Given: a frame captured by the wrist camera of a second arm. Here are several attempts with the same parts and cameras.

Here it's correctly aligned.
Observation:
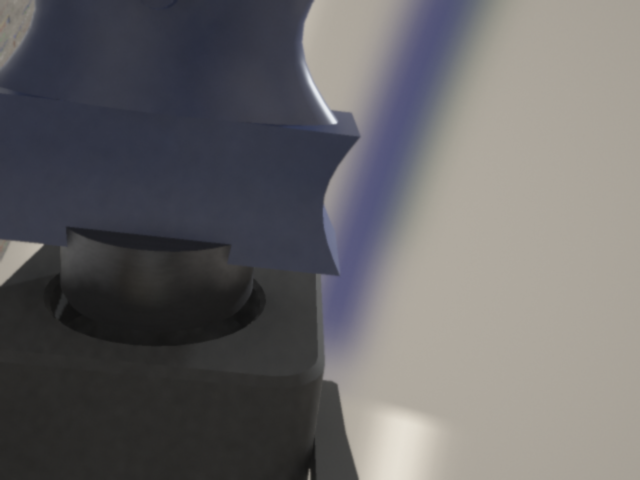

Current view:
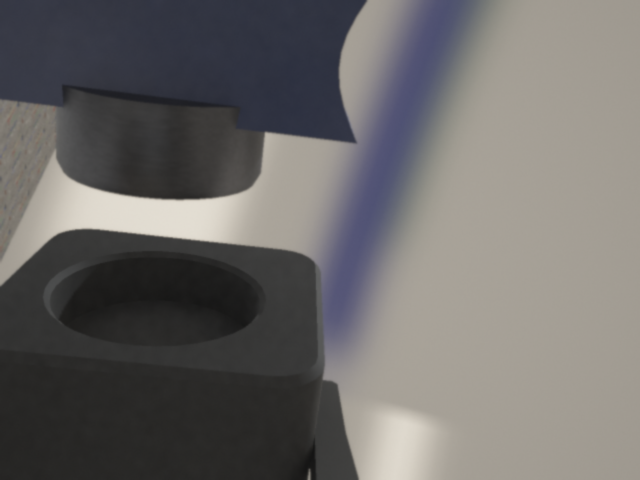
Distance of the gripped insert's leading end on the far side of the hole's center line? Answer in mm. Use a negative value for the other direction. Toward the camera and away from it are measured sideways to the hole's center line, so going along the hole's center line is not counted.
0.1

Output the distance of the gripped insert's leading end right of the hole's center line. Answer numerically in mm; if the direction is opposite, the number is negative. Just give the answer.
-0.4

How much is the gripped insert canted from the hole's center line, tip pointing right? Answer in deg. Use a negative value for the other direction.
-0.2

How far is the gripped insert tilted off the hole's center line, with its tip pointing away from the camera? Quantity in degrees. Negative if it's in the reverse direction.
0.0
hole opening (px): x=159, y=291
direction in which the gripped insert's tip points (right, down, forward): [-0.13, 0.93, 0.34]
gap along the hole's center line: 21.1 mm

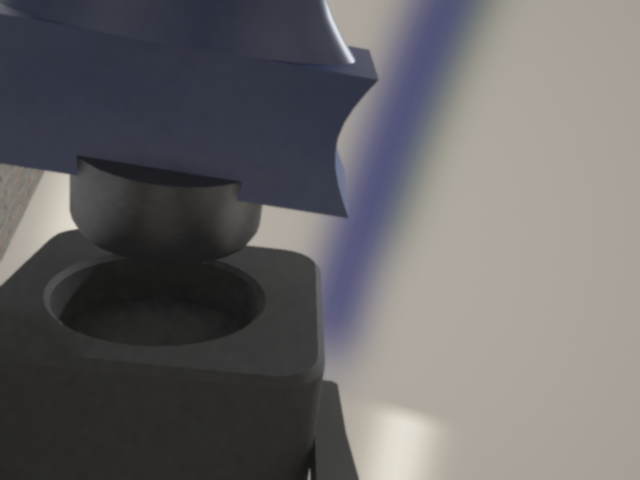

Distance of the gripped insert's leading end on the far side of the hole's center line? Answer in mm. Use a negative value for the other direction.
4.6

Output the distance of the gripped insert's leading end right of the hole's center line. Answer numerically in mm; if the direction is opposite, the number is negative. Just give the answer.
0.8

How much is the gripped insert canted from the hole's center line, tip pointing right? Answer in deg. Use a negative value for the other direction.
-1.3

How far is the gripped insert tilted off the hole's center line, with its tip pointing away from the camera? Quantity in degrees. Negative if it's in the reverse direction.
7.5
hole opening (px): x=159, y=291
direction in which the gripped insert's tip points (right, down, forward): [-0.17, 0.87, 0.46]
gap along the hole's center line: 11.4 mm

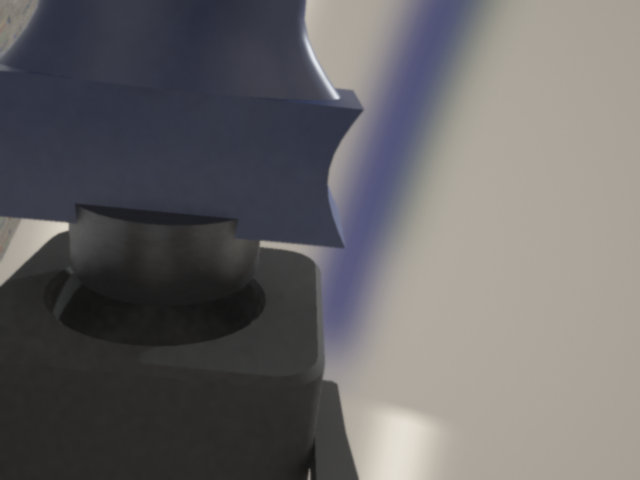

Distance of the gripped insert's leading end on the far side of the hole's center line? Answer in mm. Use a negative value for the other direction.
2.7

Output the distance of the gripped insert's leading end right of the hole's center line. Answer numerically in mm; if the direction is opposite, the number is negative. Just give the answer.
1.0

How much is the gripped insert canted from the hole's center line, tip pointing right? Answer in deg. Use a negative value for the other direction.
0.7
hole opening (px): x=159, y=291
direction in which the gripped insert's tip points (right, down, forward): [-0.11, 0.93, 0.35]
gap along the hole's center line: 3.5 mm

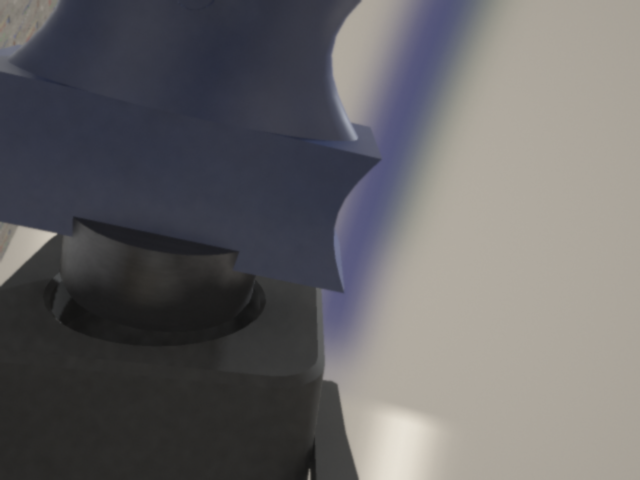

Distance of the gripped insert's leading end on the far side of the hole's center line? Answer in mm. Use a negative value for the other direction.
-0.8

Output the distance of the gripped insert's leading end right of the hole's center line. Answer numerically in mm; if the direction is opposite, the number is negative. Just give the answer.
-0.2

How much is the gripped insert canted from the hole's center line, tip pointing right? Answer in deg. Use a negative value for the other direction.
-5.7

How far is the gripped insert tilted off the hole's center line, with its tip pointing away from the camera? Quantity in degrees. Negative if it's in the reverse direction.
3.1
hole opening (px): x=159, y=291
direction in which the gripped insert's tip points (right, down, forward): [-0.23, 0.90, 0.37]
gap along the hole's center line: 1.8 mm
